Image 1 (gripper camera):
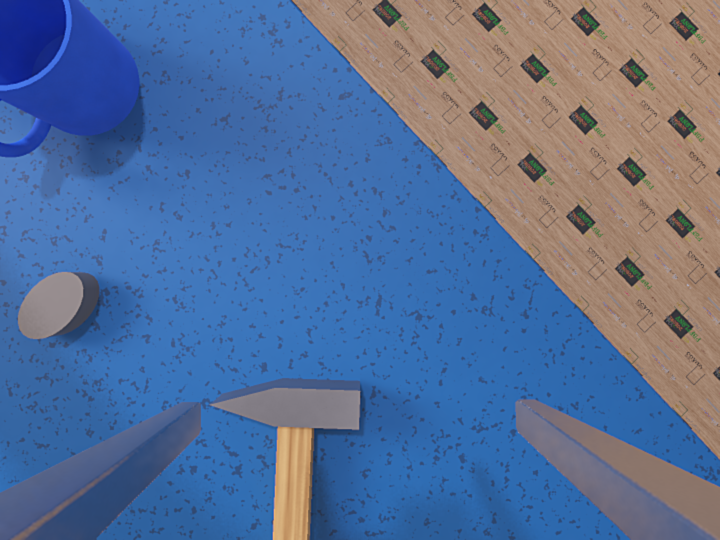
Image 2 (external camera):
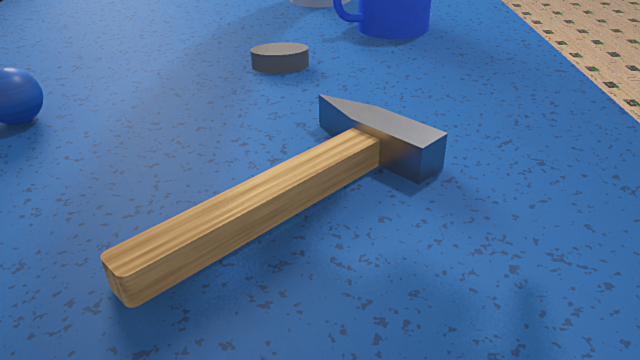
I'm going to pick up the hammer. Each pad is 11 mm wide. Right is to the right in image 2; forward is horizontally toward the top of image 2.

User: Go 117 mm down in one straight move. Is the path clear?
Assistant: Yes.
